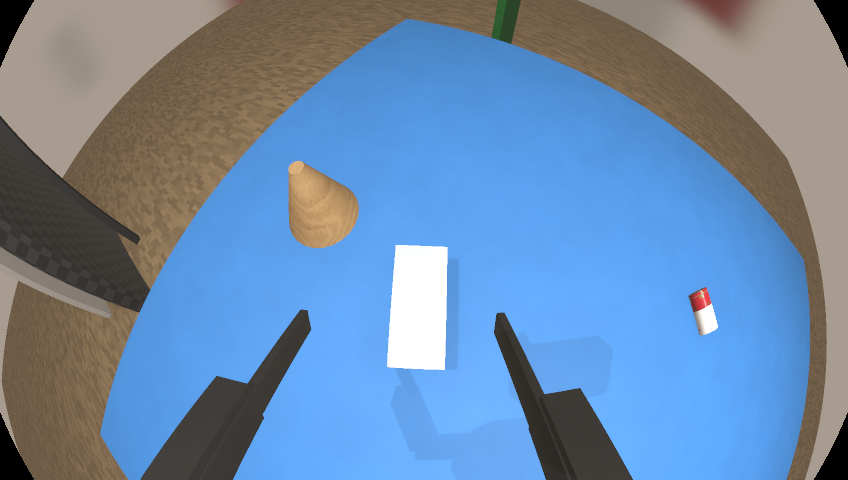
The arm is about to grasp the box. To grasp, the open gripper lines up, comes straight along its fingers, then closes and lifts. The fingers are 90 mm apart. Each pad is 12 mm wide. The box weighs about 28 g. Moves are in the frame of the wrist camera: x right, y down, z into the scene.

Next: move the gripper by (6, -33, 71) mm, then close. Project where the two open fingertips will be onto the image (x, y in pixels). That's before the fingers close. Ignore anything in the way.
(353, 248) and (479, 249)

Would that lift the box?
No.
